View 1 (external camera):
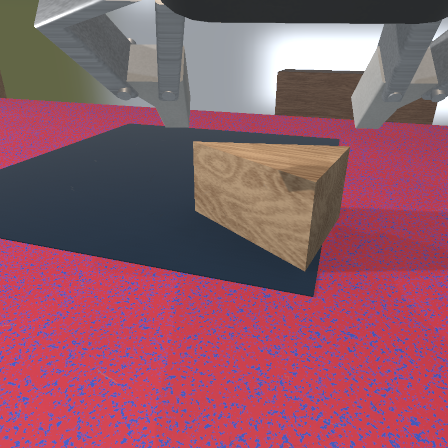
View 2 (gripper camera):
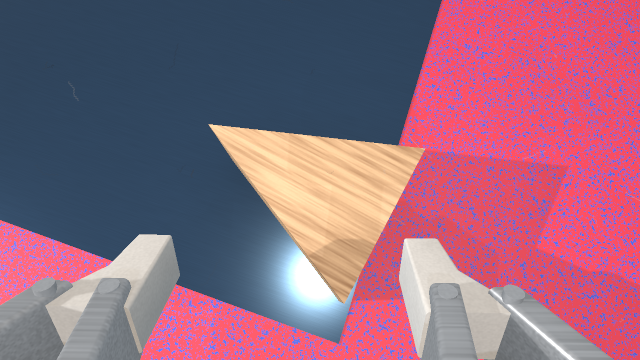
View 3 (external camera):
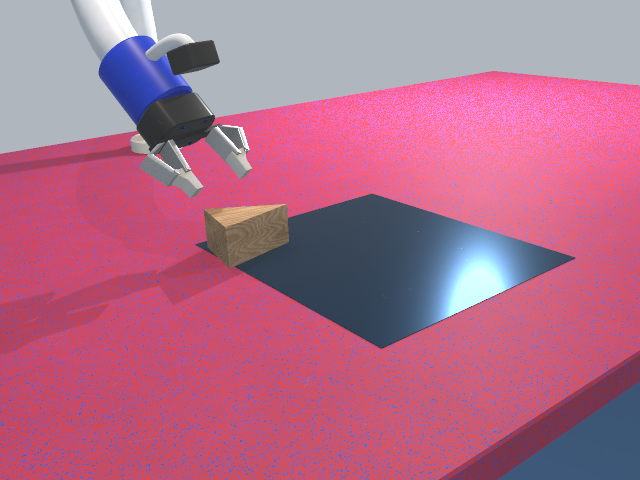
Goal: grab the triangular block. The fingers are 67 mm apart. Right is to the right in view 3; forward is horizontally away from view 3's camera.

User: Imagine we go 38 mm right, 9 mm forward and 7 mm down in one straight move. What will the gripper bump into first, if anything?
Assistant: Nothing
